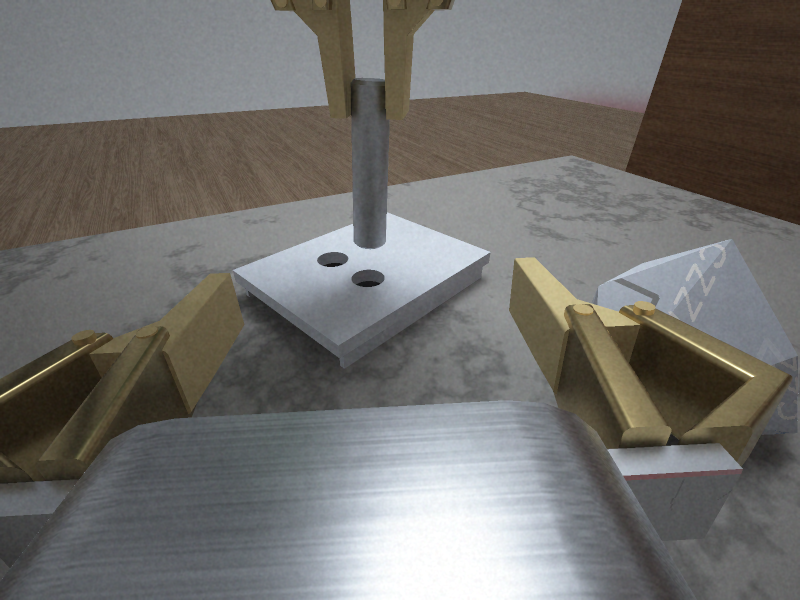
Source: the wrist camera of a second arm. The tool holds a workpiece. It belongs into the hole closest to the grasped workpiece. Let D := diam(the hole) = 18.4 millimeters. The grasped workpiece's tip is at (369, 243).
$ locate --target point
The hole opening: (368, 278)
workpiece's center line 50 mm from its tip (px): (370, 144)
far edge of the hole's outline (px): (367, 269)
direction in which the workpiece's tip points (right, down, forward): [-0.05, 0.83, 0.56]
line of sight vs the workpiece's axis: 64.3 deg
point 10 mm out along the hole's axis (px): (367, 262)
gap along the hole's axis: 18.7 mm
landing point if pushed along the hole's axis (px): (370, 273)
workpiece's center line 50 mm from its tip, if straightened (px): (366, 145)
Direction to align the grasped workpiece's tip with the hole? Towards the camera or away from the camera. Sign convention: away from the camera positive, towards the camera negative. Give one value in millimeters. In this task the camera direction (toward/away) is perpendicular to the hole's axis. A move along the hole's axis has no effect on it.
-4.8
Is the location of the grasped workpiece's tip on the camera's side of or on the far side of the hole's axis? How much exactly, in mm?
far side, 4.8 mm
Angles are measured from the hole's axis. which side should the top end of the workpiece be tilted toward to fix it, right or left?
left
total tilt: 2.5 deg
